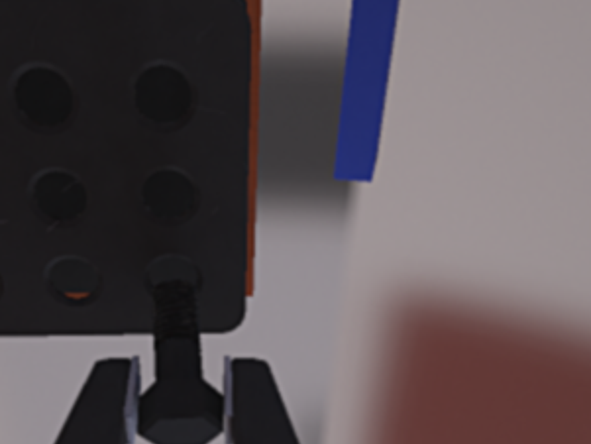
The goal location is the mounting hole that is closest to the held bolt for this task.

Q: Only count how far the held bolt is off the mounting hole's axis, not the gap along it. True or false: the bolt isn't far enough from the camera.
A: False
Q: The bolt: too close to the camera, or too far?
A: Too far
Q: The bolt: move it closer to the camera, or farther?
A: Closer
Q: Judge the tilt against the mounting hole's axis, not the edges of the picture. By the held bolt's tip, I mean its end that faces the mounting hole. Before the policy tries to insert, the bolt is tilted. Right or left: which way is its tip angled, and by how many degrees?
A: Left, 6 degrees
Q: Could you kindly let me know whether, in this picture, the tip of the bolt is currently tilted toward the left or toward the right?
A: The tip is tilted toward the left.
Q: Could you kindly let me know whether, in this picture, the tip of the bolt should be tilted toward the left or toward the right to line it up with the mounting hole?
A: The tip should be tilted toward the right.
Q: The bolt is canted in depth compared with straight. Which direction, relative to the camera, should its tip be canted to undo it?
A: Away from the camera
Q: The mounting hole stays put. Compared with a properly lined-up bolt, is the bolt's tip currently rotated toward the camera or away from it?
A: The tip is rotated 20° toward the camera.
